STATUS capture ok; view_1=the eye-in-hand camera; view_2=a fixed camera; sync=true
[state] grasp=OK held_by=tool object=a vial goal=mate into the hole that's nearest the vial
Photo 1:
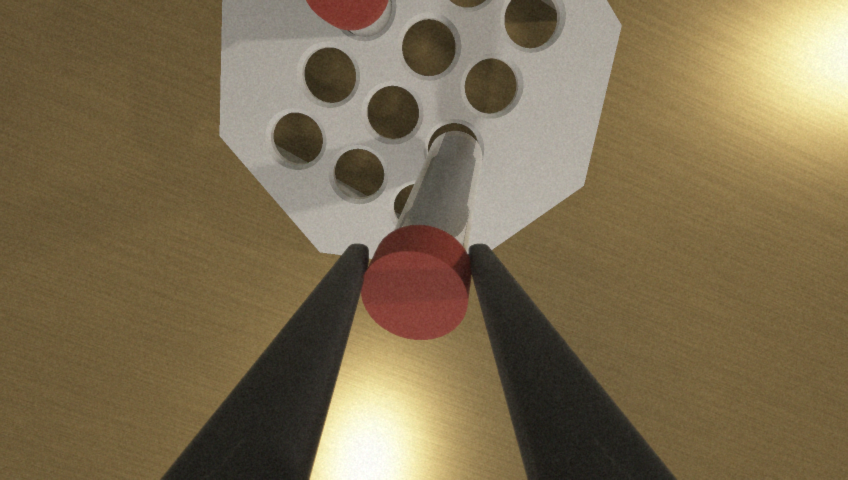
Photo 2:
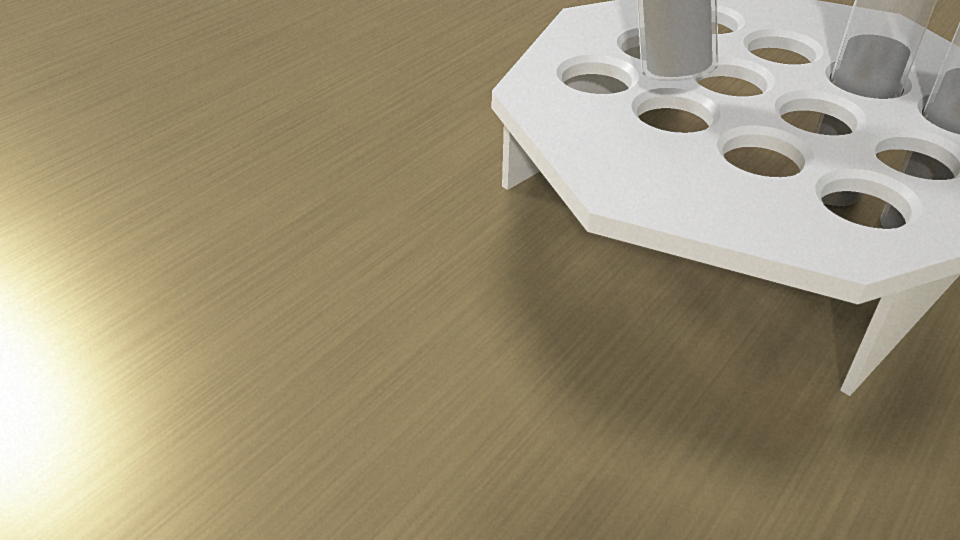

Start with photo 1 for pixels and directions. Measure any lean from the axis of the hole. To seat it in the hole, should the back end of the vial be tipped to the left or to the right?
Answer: right

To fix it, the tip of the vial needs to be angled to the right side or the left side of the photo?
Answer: It needs to be angled to the left side.

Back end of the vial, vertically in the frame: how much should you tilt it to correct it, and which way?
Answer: 12°, up

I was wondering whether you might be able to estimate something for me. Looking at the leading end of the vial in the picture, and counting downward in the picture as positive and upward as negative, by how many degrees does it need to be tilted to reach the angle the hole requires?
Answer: +12°

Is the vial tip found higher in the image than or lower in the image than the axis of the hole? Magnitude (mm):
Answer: 0.9 mm lower

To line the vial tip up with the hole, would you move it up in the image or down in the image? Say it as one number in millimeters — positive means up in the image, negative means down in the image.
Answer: 0.9
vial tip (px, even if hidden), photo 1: (455,156)
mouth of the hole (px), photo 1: (453,149)
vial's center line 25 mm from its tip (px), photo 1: (449,177)
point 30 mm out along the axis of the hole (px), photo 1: (458,159)
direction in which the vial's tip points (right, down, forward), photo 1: [0.17, -0.48, 0.86]
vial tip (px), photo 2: (679,70)
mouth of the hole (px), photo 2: (675,109)
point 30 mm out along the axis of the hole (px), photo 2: (691,21)
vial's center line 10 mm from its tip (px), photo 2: (678,38)
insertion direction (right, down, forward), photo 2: [-0.01, 0.76, 0.65]
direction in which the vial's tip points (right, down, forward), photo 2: [0.15, 0.87, 0.46]
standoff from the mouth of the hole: 13.6 mm
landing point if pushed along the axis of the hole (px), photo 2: (672,108)
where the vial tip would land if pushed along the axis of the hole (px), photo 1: (453,152)

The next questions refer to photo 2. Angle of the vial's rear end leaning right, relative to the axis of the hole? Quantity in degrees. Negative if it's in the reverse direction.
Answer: -12
